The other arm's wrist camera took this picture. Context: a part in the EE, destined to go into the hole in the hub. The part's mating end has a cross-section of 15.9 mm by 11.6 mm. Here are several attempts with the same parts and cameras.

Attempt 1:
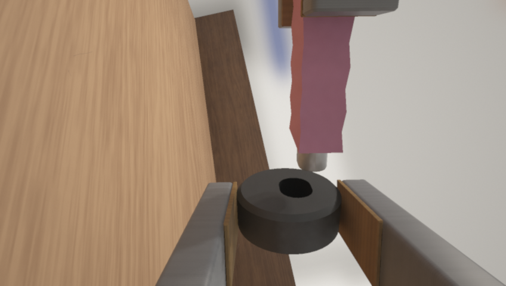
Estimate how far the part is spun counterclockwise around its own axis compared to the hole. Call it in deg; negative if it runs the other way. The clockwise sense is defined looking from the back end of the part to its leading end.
-1

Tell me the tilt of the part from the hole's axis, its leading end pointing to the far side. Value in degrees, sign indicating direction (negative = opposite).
0

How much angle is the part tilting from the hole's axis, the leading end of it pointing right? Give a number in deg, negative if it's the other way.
0
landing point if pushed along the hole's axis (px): (310, 187)

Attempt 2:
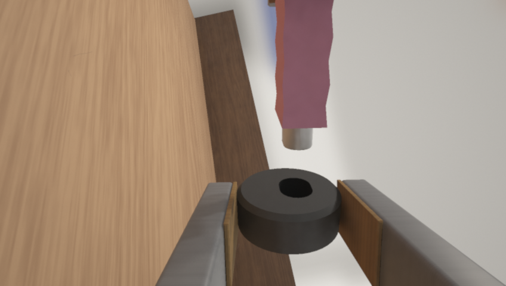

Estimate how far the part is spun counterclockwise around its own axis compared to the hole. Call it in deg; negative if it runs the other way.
0

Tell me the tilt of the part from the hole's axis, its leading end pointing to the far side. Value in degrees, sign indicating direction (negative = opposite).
0

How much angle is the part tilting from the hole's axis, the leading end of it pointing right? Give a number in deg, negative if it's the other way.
0
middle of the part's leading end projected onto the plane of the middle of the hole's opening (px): (295, 187)

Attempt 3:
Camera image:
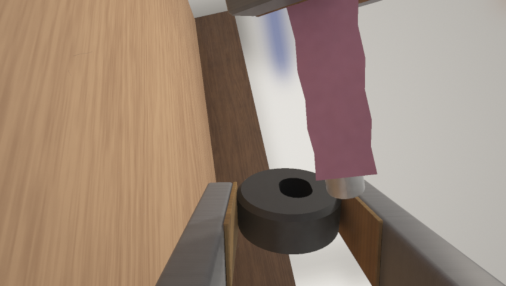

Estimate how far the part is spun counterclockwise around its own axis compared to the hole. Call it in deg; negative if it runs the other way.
-12

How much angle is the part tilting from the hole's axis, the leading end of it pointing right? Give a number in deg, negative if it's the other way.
+11
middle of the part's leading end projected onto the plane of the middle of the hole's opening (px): (341, 222)

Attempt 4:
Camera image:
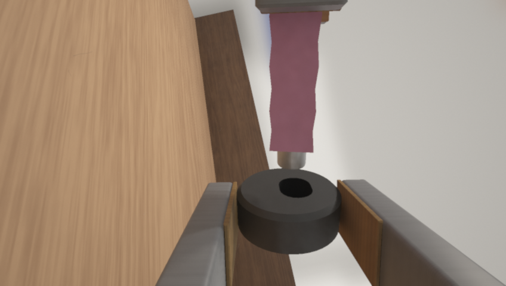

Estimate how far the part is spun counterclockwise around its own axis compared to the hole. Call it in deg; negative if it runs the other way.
-9

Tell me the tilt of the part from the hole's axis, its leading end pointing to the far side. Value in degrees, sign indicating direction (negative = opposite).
+2

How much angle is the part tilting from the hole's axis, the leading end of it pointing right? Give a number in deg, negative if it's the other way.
0
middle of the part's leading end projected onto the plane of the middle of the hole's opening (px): (290, 187)
